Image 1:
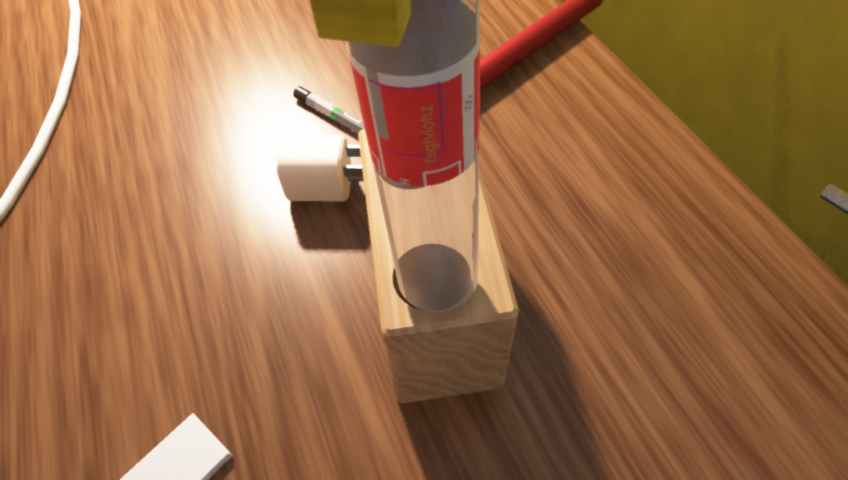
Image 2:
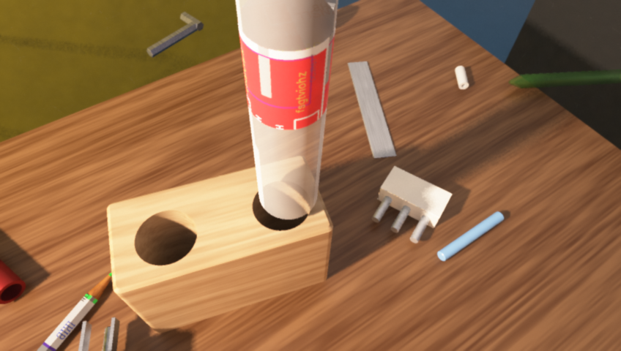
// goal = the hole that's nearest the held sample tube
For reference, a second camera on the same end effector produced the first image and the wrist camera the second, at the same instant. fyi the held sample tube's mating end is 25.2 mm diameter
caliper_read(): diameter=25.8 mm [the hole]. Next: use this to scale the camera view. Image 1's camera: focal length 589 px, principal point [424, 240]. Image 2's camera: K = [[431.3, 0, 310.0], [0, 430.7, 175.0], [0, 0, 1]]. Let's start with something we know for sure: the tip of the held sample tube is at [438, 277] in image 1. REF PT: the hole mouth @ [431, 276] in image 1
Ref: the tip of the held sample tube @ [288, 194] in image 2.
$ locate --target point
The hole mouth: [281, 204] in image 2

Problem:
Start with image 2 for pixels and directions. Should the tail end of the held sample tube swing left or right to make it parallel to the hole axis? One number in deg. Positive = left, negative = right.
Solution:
1
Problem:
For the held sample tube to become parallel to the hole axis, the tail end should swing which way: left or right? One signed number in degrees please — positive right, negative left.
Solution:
-1
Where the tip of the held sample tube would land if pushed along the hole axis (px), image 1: [438, 285]
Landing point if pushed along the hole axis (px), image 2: [288, 199]
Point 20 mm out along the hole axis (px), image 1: [430, 240]
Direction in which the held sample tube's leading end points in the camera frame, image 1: [0.07, 0.56, 0.82]
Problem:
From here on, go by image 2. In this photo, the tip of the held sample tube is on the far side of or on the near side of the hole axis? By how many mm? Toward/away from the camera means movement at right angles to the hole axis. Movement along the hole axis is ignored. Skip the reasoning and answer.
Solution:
2.3 mm to the far side
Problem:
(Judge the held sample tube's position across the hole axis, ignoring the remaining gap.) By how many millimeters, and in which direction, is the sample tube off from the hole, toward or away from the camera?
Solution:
2.3 mm away from the camera
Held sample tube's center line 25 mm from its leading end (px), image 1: [433, 232]
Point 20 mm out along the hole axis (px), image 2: [279, 179]
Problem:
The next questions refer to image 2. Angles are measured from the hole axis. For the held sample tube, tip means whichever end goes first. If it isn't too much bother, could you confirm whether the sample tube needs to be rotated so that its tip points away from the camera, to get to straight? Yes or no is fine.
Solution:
No
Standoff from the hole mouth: 4.4 mm
